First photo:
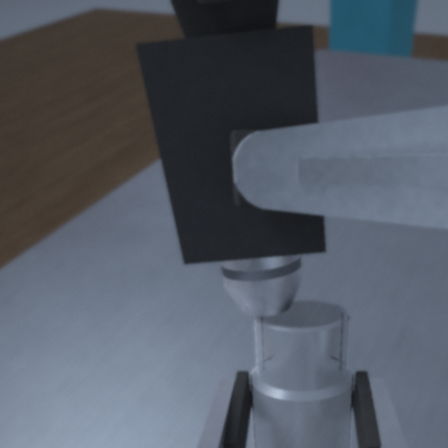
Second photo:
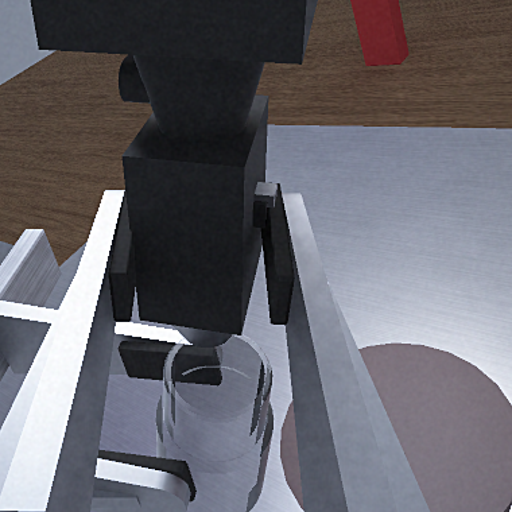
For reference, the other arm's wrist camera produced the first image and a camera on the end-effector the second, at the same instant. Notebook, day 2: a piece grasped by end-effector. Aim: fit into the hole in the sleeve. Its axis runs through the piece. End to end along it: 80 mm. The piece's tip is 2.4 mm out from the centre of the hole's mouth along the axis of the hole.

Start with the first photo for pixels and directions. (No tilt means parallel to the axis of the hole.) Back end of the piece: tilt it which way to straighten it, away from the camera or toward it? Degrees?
Away from the camera, 4°

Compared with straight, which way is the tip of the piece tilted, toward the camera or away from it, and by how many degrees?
Away from the camera, 4°

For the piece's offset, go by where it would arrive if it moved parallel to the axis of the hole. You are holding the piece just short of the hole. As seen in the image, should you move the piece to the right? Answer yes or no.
Yes

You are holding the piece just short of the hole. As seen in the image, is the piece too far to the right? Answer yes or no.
No

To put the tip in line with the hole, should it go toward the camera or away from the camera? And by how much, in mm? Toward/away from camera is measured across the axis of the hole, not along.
3 mm away

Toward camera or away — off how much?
3 mm toward the camera.

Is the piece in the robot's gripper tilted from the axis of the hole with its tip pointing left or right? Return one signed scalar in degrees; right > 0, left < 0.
5
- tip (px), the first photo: (267, 306)
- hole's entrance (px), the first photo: (302, 313)
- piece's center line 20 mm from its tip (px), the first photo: (251, 189)
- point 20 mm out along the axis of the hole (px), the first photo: (302, 201)
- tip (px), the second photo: (207, 328)
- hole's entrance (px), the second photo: (217, 370)
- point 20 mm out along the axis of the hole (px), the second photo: (223, 288)
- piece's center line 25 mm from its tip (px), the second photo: (204, 208)
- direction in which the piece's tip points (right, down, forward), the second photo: [0.02, 0.85, 0.53]
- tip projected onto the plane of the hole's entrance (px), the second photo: (206, 336)
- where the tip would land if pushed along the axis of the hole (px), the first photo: (267, 318)
